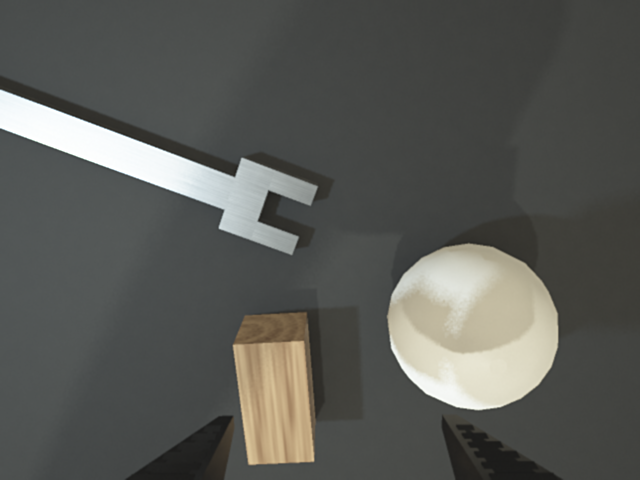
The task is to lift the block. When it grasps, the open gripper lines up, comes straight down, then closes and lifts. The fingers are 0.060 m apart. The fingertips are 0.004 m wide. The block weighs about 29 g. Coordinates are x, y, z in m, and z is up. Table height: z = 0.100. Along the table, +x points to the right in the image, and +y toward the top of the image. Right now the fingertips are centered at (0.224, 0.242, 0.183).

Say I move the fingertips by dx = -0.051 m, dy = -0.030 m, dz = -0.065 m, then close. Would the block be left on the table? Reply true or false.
true
